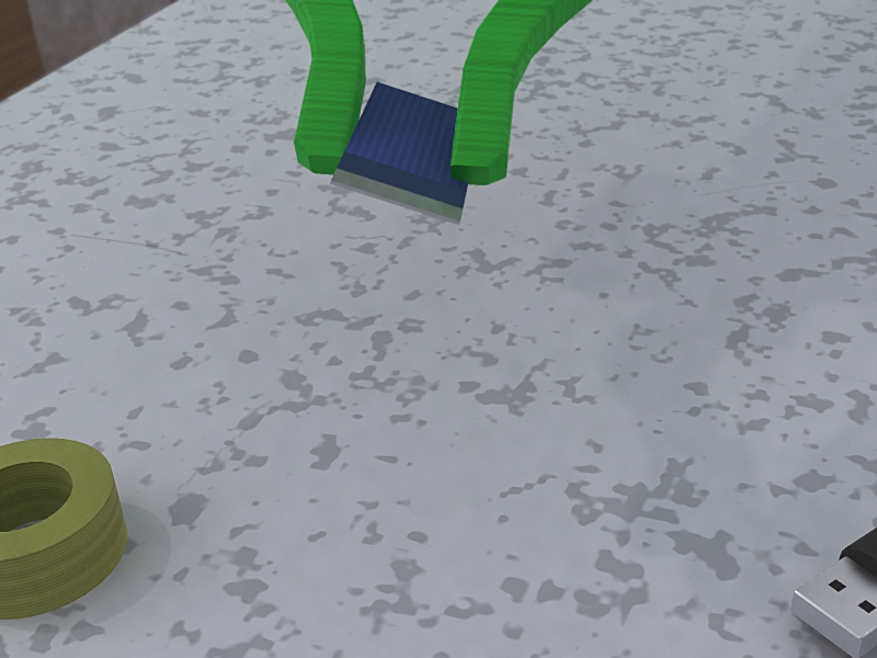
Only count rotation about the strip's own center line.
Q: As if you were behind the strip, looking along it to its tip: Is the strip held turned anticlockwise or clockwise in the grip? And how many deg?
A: Anticlockwise, 15 degrees

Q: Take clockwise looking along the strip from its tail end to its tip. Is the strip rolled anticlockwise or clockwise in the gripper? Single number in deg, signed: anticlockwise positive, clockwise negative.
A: 15
